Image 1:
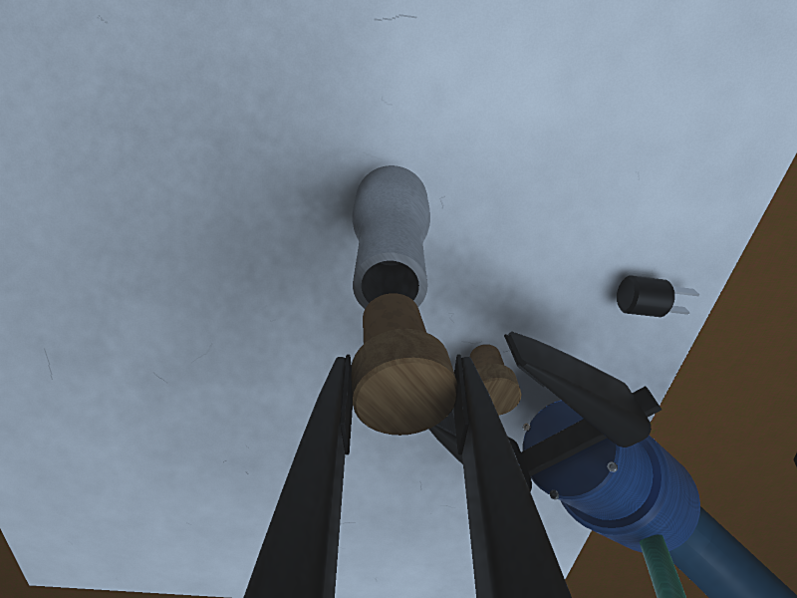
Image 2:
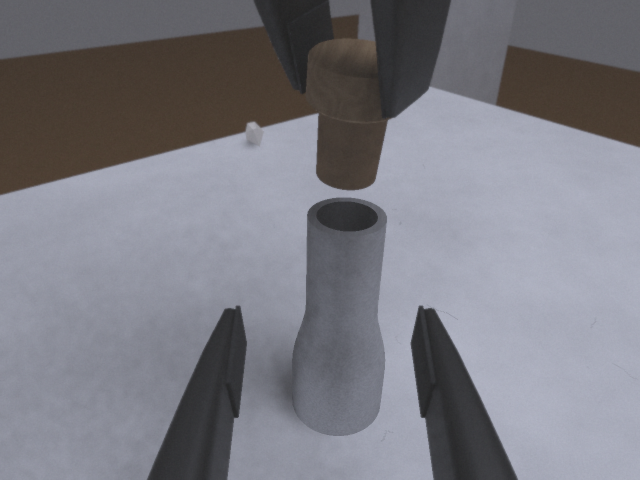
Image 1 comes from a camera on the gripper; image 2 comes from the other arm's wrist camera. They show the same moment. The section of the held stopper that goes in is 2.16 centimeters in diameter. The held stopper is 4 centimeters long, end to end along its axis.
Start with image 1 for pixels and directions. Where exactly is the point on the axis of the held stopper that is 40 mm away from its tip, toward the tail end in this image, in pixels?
[406, 401]

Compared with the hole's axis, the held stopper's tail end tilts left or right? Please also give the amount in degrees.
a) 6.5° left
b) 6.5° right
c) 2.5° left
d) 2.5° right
b

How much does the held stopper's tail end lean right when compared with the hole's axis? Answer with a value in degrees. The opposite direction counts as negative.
6.5

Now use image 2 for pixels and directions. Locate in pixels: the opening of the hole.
[347, 215]

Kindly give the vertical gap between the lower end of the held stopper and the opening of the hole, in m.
0.017 m

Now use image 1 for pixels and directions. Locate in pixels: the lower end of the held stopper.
[391, 317]

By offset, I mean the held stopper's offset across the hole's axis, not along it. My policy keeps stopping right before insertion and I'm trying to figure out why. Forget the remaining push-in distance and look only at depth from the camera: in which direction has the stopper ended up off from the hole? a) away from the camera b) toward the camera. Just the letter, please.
a

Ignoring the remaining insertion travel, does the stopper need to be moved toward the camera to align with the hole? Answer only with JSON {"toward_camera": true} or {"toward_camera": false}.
{"toward_camera": true}

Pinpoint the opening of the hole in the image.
[390, 286]

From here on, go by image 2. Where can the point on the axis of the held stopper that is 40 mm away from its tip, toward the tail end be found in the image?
[360, 54]

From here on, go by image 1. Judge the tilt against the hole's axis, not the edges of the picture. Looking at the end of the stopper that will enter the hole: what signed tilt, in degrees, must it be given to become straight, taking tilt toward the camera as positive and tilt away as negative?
-2.6°

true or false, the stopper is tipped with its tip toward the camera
true

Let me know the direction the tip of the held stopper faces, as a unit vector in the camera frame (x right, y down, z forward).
[-0.11, -0.55, 0.83]

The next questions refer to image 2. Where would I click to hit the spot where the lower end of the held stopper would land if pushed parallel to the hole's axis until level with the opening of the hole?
[343, 218]

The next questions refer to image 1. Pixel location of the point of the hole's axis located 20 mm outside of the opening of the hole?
[389, 315]

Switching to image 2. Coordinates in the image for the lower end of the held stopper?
[345, 173]

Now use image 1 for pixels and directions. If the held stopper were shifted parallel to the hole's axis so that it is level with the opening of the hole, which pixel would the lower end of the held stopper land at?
[391, 292]

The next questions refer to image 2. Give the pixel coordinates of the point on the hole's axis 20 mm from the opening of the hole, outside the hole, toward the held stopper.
[350, 163]

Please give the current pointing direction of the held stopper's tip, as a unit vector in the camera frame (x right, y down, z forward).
[-0.08, 0.78, 0.62]
